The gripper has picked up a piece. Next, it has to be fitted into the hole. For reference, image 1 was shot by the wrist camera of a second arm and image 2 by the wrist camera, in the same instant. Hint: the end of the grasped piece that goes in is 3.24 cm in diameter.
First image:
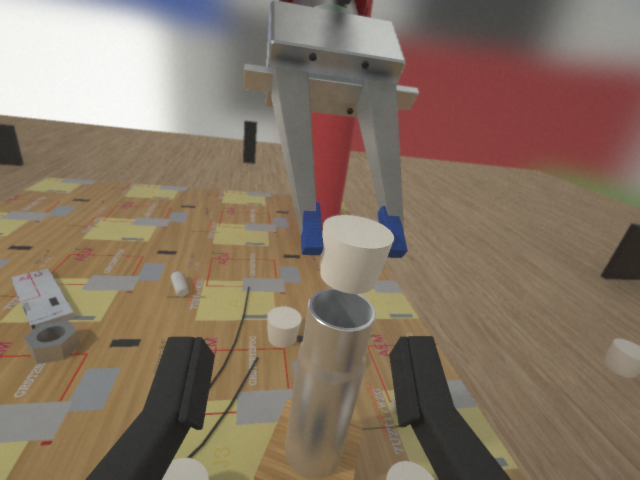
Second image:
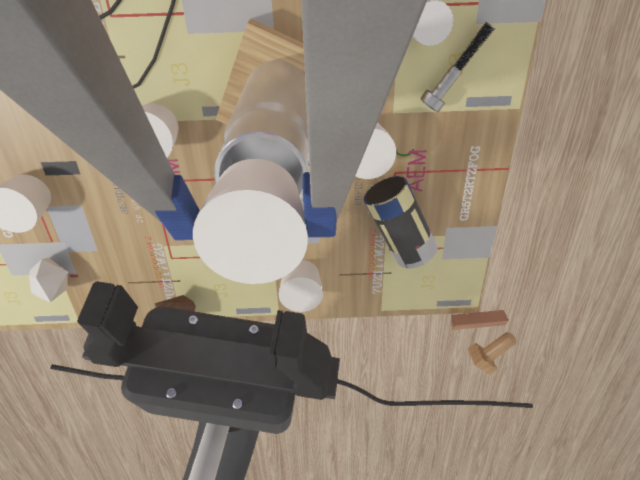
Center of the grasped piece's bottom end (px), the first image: (347, 276)
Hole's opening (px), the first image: (342, 307)
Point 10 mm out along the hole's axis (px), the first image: (345, 292)
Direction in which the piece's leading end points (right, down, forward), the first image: [-0.15, 0.87, 0.46]
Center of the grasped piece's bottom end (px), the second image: (257, 196)
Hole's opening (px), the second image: (261, 178)
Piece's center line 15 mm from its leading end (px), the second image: (254, 219)
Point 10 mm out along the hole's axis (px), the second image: (259, 189)
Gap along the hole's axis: 0.019 m
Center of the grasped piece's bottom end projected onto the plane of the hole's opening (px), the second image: (262, 174)
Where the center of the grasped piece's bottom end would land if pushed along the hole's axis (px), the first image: (342, 305)

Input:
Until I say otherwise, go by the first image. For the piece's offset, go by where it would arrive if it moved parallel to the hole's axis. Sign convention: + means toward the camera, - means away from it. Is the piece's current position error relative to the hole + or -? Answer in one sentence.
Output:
The error is -.

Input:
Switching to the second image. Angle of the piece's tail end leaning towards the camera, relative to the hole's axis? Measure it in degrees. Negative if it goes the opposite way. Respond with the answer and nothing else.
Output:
-1.8

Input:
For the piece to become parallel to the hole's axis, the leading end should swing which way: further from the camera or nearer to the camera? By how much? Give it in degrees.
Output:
1.8° further
